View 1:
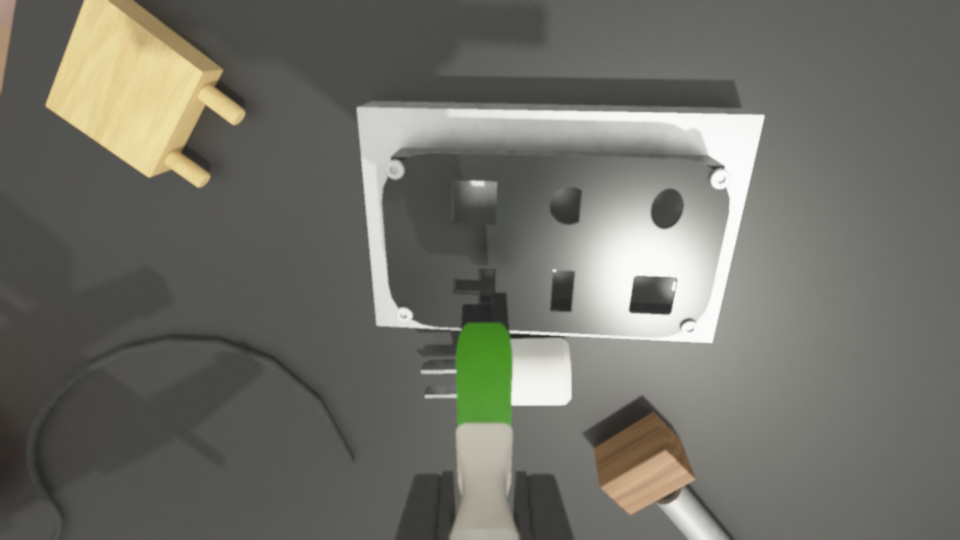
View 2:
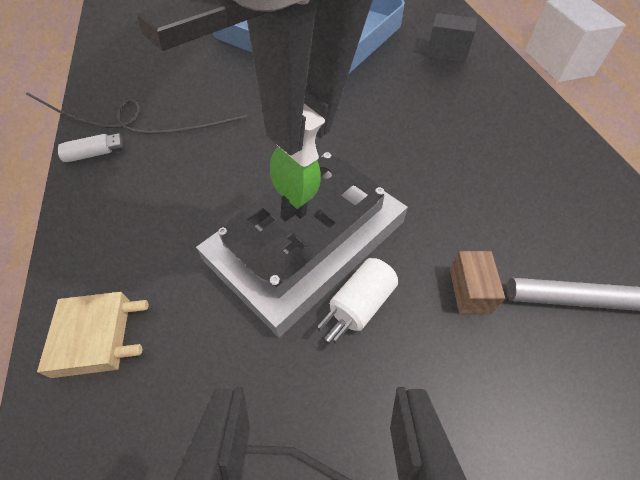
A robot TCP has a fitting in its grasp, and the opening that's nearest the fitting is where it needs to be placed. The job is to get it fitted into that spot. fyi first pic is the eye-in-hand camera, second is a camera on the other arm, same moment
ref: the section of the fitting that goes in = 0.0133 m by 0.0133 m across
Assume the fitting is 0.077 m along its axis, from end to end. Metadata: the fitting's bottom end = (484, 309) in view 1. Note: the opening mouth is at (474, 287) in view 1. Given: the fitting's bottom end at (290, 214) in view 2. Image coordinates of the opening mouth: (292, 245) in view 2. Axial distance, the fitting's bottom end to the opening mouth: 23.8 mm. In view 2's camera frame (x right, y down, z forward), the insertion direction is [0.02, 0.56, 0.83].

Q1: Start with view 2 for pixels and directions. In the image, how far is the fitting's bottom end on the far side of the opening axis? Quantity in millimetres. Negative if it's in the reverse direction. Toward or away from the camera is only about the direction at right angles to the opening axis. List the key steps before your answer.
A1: View 2: tip at (290, 214), opening at (292, 245)
View 1: tip at (484, 309), opening at (474, 287)
Let g be the gap along the axis, d the offset away from view 2's camera, and s the offset to the right in view 2
s ≈ 1.7 mm
In view 2 it looks 19.0 mm out along the axis: 0.56 g + 0.83 d - 0.01 s = 19.0
In view 1 it looks 5.9 mm out along the axis: 0.45 g - 0.8 d + 0.39 s = 5.9
Solving: g = 23.8 mm, d = 6.8 mm
=> 6.8

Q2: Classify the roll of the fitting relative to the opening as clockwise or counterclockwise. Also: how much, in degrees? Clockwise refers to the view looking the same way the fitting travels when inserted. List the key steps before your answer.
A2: Across its tip, its midline runs from (283, 208) to (297, 220)
Matched to the opening, that would run from (283, 208) to (297, 220)
So it's rolled about 0°
=> 0°

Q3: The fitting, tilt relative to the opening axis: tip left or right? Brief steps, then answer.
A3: Tip at (290, 214)
50 mm back along its center line: (296, 156)
If it were straight, that would be at (282, 154)
The difference has a component of 13.4 px right
At about 1.95 px/mm, that's 13.4 / 1.95 = 6.9 mm
Its back end leans asin(6.9 / 50) = 8° that way, so its tip points left
=> Left

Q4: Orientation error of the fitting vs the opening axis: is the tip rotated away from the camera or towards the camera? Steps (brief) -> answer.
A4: If it were straight, the fitting would be seen about 38° from end-on
It's seen about 36° from end-on
Its back end leans 38 - 36 = 2° towards the camera, so its tip points away from the camera
=> Away
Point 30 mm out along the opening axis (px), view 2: (288, 217)
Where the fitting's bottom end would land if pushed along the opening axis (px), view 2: (293, 236)
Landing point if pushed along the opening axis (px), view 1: (489, 276)

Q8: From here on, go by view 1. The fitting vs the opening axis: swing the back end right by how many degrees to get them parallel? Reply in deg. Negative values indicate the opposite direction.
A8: -6

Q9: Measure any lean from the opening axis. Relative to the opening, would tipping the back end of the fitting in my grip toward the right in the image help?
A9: No
